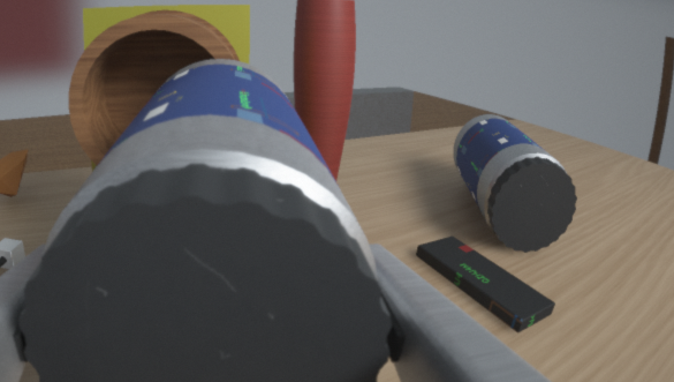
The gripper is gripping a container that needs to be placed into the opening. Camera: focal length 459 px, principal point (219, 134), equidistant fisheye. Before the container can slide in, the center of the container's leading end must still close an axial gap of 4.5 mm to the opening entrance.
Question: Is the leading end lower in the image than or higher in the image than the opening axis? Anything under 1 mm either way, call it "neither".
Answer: lower

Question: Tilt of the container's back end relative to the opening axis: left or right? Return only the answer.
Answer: left

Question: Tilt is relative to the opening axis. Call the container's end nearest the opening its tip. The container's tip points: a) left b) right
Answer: b

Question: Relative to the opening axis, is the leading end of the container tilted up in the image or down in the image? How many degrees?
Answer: up, 1 degree

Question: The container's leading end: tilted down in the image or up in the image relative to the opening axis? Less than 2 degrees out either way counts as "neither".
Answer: neither

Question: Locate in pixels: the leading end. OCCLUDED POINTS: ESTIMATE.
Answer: (220, 134)

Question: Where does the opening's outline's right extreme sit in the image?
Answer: (231, 105)

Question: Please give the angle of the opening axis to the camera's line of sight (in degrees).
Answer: 14 degrees

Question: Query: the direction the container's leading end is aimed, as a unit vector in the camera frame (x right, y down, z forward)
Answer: [0.02, -0.28, 0.96]

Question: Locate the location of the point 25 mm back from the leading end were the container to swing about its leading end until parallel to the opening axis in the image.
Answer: (221, 152)

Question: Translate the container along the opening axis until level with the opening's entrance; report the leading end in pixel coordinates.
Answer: (220, 131)

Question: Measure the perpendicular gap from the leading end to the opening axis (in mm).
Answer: 29.2 mm
